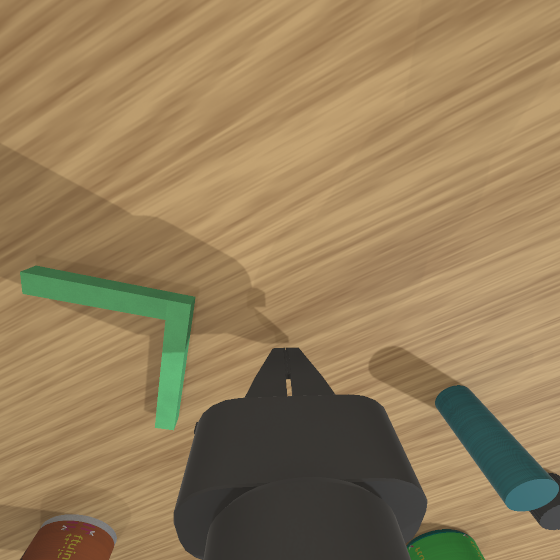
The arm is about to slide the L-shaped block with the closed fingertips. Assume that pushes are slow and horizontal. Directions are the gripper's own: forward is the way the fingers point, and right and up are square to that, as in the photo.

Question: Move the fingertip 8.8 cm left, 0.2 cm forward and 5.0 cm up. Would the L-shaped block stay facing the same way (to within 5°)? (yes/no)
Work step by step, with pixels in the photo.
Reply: The push goes from (285, 349) to (146, 288).
In the photo, it goes mostly left.
The center of mass is at (145, 337).
The push's line passes above the center of mass.
Pushing left, above the center of mass, turns it counterclockwise.
Answer: no
